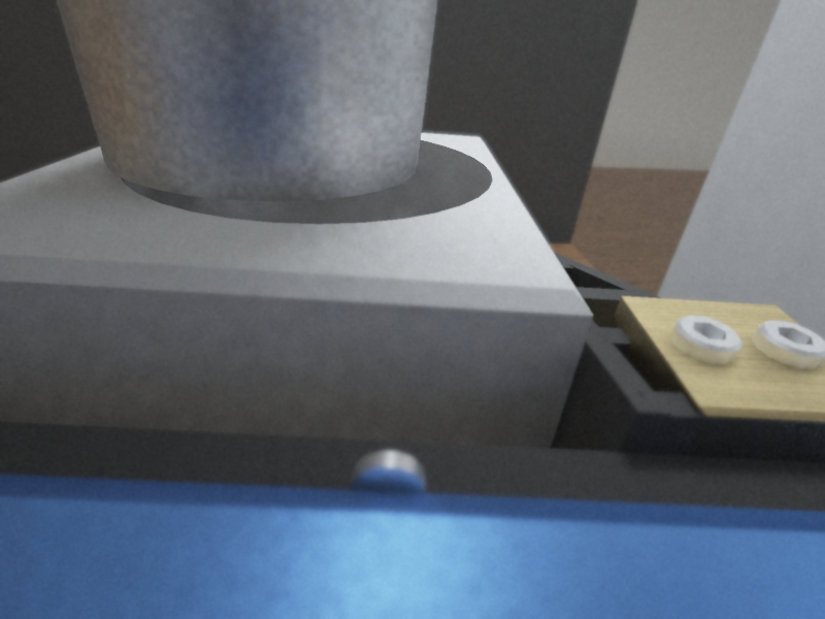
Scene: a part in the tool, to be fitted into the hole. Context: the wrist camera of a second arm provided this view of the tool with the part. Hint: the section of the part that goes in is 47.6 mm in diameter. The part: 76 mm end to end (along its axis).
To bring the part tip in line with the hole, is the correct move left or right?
right

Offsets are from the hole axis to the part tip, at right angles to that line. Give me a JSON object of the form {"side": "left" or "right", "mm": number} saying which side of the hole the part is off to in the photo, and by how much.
{"side": "left", "mm": 7.3}

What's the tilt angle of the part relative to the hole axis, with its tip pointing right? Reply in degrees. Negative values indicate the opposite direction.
-1.0

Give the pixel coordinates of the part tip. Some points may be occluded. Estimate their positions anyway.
(273, 154)

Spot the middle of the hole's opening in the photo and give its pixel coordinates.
(319, 160)

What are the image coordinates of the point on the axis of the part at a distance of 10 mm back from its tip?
(269, 87)

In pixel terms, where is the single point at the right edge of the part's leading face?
(413, 159)

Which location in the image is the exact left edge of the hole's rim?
(127, 158)

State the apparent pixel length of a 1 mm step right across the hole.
6.1

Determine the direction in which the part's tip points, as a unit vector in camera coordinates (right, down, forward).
[-0.08, 0.85, 0.52]

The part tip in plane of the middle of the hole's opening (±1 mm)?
yes

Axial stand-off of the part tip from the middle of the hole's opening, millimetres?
0.6 mm

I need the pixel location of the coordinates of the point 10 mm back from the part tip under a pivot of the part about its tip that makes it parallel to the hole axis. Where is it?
(267, 87)

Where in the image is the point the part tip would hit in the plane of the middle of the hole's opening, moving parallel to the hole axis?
(274, 158)

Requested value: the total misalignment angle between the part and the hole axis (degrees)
1.0
